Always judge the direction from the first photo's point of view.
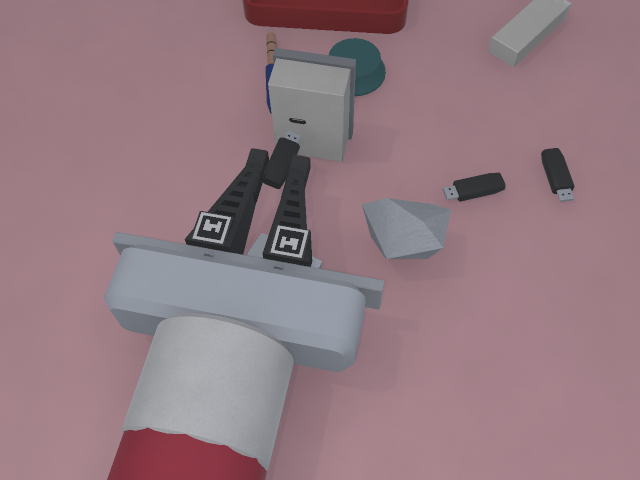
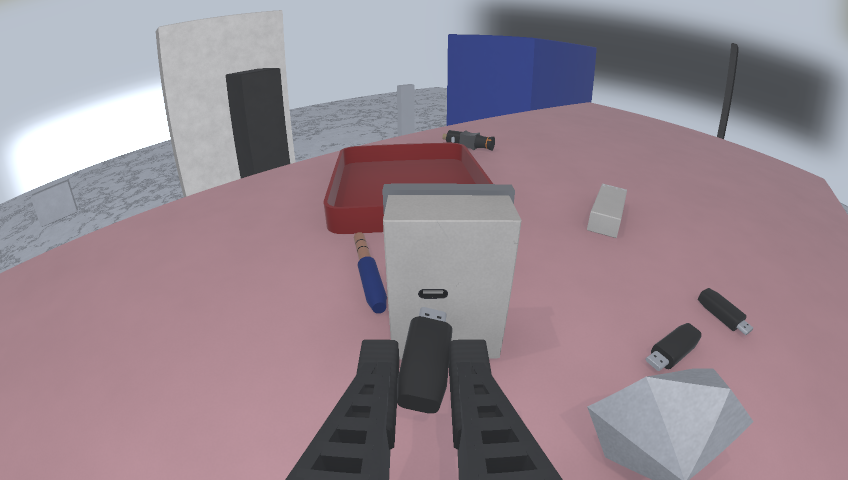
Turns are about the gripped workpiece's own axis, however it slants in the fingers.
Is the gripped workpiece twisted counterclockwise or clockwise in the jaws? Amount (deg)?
12 deg clockwise
